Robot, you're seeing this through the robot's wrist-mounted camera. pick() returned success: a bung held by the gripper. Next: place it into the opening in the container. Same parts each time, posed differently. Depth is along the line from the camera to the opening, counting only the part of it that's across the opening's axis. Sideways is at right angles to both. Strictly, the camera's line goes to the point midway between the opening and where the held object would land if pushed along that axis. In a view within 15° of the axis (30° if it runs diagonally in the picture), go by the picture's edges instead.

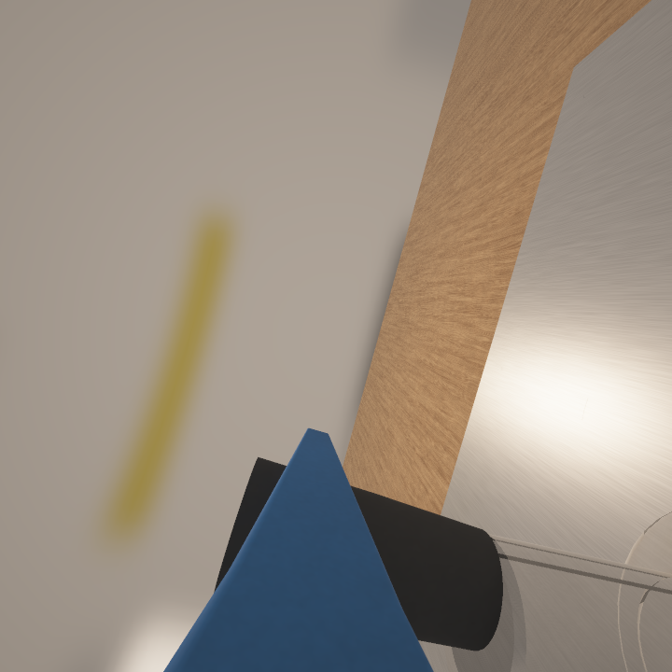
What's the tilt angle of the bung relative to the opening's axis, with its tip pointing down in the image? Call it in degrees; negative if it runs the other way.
+3
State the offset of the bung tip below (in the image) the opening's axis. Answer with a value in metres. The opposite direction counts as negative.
-0.0050
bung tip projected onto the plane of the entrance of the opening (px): [476, 585]

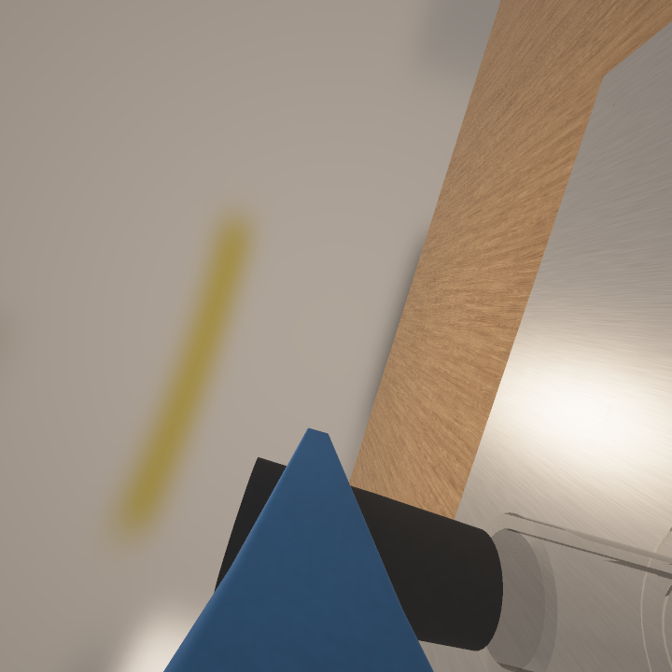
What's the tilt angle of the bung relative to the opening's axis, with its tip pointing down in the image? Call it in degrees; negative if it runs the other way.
0
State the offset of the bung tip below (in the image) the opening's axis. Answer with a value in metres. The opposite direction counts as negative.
0.0000
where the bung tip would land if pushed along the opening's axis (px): [505, 593]

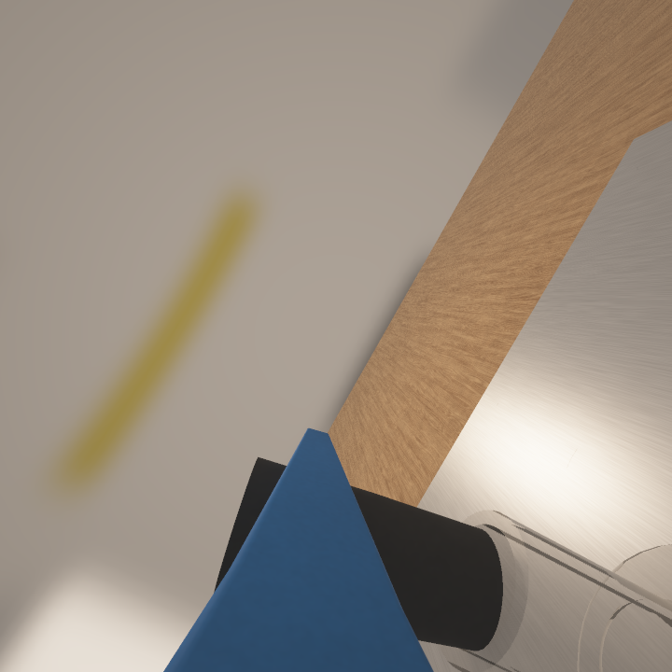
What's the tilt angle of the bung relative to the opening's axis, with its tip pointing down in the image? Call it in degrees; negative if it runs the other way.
-11
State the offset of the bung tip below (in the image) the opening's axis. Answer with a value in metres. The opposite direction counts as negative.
+0.0004
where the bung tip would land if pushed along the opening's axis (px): [485, 590]

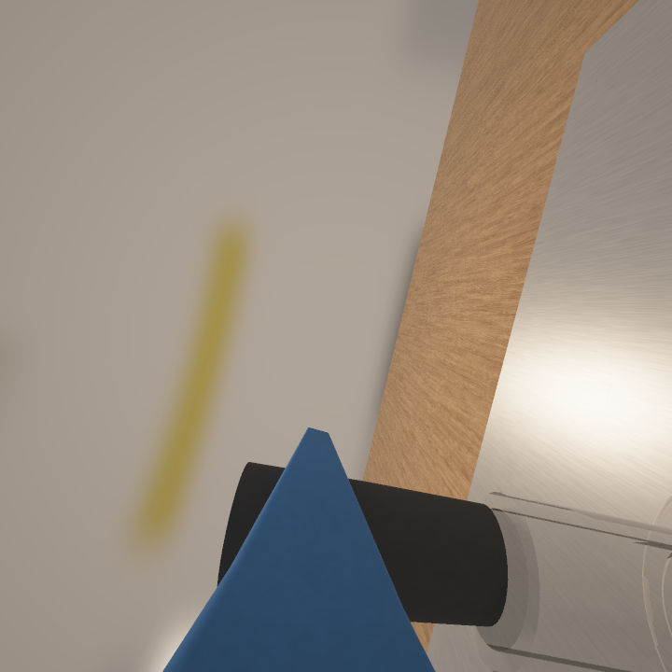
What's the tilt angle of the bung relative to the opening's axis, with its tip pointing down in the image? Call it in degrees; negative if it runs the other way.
-3
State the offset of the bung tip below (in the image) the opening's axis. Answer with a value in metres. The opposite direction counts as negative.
-0.0017
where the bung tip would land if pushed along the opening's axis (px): [494, 563]

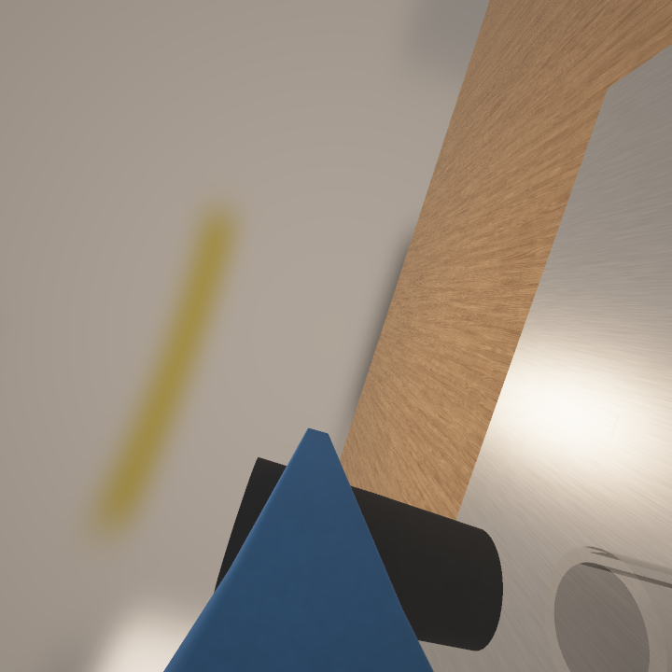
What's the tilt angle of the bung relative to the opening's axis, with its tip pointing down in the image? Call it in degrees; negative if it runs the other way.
+1
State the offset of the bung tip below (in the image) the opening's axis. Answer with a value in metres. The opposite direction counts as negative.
-0.0019
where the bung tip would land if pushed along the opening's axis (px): [599, 617]
